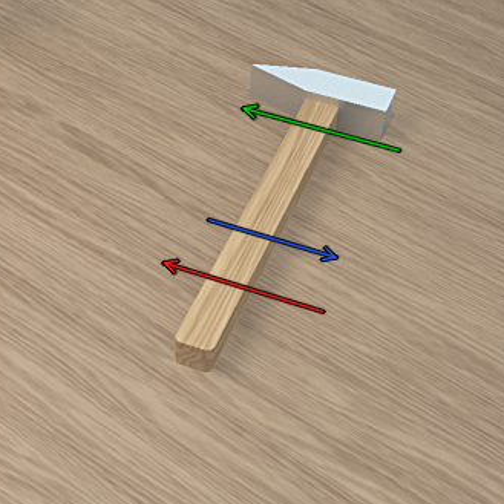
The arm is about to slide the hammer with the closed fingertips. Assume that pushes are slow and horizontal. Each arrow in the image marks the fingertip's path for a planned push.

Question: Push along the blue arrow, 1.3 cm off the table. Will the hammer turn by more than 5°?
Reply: Yes.
